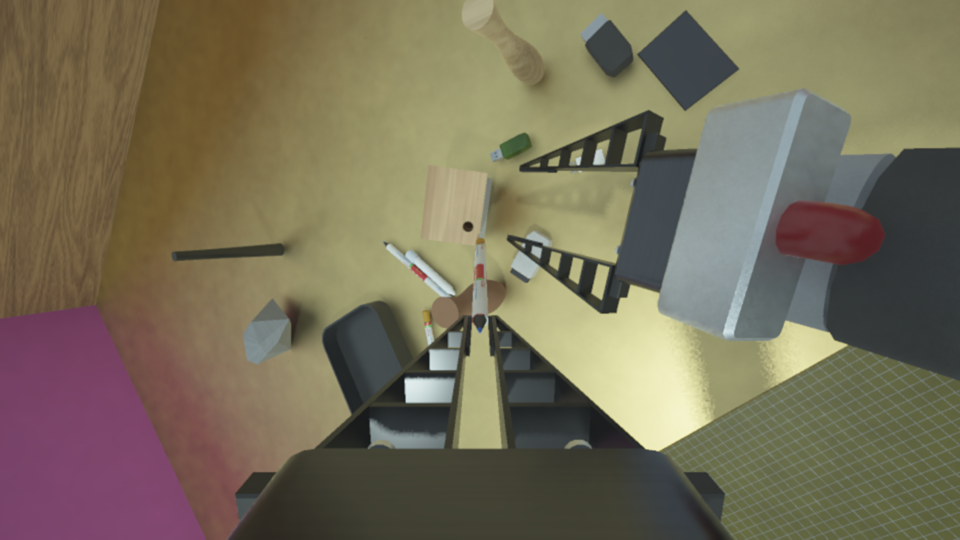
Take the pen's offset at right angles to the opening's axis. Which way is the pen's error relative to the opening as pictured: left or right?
Right
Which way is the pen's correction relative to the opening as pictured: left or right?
Left
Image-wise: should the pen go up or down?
Up
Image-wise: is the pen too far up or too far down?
Too far down
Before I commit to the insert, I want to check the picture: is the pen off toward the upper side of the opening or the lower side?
It's off toward the lower side in the picture.
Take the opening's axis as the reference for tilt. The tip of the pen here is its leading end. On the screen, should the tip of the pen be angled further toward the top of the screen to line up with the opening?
No
